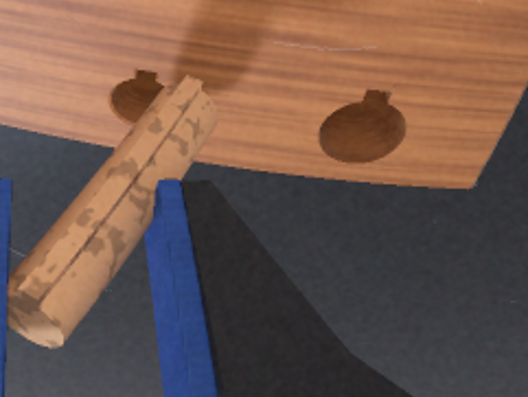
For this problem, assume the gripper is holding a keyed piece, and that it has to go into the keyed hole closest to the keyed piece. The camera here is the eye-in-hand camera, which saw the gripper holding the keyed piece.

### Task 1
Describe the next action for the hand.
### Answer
Swing the keyed piece's back end 18° right, pivoting on its leading end. Move the keyed piece 0.0059 m left and 0.0041 m farther from the camera. Then slide it straight in.
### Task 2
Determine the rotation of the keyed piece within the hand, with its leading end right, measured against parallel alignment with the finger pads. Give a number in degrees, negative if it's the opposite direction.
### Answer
34
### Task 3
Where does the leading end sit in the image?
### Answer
(187, 109)
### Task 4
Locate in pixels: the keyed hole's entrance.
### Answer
(142, 103)
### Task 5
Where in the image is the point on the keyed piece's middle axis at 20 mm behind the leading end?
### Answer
(108, 219)
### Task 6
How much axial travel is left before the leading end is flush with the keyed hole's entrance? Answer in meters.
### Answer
0.0037 m
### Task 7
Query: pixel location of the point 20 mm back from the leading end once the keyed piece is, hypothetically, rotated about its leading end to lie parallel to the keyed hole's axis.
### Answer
(163, 236)
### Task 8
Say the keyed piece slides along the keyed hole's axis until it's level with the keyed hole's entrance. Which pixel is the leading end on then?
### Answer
(190, 89)
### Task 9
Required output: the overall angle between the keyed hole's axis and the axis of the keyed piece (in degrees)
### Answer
18
